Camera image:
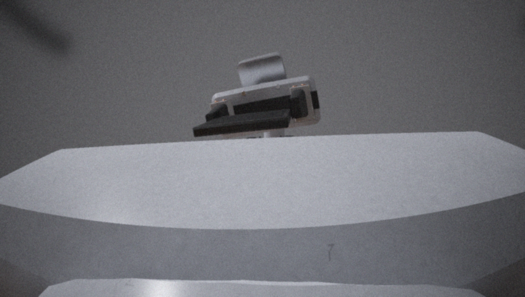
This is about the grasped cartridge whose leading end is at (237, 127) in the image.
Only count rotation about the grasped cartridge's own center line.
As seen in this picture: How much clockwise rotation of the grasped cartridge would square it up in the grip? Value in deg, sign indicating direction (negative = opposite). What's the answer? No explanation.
-4.0

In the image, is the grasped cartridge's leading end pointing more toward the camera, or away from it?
Toward

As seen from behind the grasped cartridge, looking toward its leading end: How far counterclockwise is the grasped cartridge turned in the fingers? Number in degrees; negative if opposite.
4.0
